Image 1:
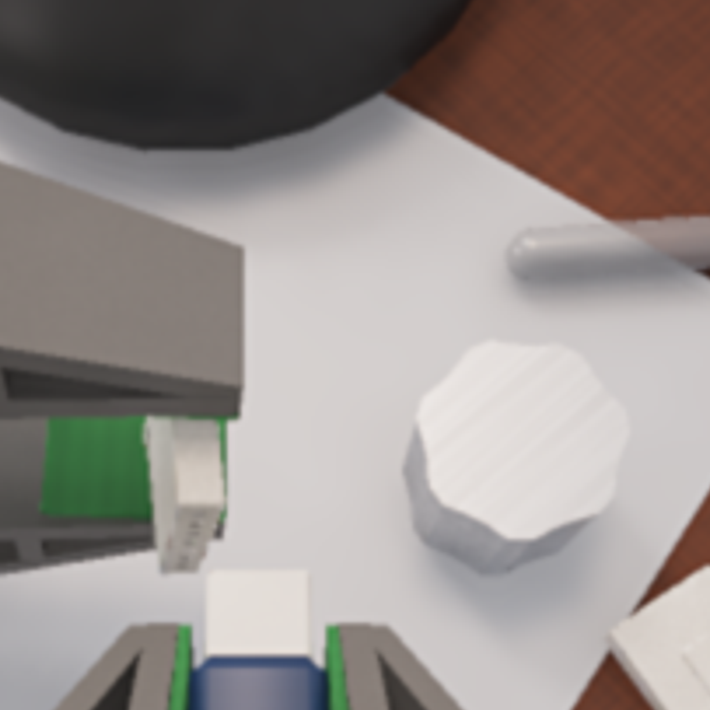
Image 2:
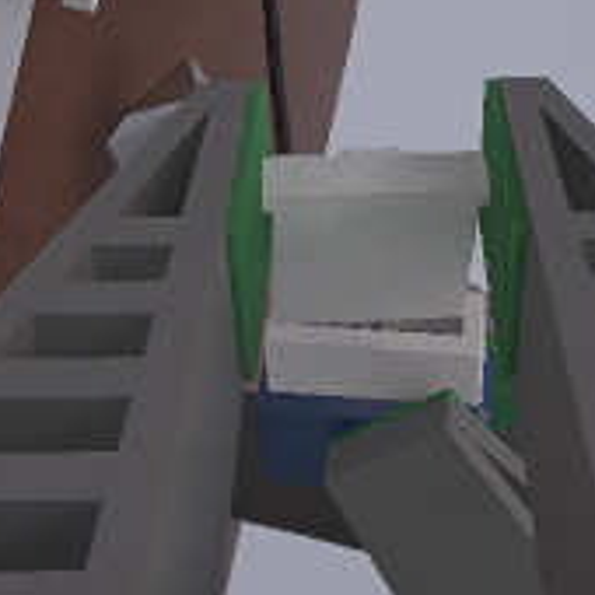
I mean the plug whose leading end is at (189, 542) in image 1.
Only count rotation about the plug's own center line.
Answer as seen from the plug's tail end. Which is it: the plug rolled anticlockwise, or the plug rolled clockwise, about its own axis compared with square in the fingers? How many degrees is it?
anticlockwise, 5°
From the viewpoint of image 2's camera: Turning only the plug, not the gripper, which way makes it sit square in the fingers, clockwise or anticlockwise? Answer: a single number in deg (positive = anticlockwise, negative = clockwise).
-5
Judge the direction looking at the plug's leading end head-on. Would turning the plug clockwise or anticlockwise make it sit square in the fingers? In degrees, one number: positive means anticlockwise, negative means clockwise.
5
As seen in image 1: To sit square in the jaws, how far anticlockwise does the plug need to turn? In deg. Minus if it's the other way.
5
